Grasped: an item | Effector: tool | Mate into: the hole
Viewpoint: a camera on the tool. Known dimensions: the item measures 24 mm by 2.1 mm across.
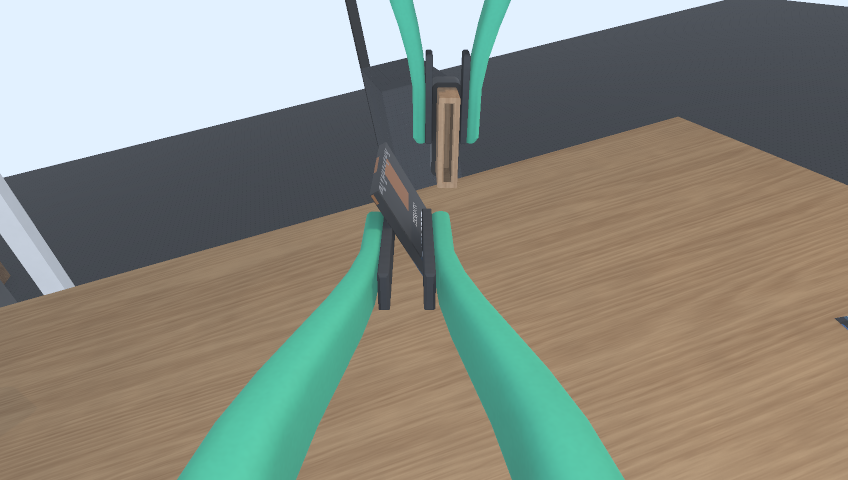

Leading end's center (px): (406, 181)
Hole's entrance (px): (448, 144)
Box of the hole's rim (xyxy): [443, 104, 453, 182]
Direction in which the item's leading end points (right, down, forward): [-0.02, -0.47, 0.88]
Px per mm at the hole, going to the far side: 3.2
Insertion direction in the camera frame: [-0.02, -0.47, 0.88]
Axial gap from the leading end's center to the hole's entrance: 24.4 mm
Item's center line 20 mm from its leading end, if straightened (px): (404, 214)
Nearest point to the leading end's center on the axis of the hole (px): (453, 173)
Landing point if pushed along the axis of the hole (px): (407, 151)

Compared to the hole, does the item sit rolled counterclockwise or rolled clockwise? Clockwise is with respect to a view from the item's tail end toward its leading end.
Counterclockwise

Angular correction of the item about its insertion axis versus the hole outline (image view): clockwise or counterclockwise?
clockwise

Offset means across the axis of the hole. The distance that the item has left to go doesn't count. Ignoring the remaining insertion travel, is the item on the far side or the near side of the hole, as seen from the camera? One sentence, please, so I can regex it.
It is on the far side.

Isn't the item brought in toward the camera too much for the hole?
No

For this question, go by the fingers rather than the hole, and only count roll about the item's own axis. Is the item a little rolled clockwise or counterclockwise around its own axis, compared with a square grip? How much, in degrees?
Counterclockwise, 29 deg

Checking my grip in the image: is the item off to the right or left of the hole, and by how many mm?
Left, 12.6 mm

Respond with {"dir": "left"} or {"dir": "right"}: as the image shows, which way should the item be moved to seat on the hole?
{"dir": "right"}
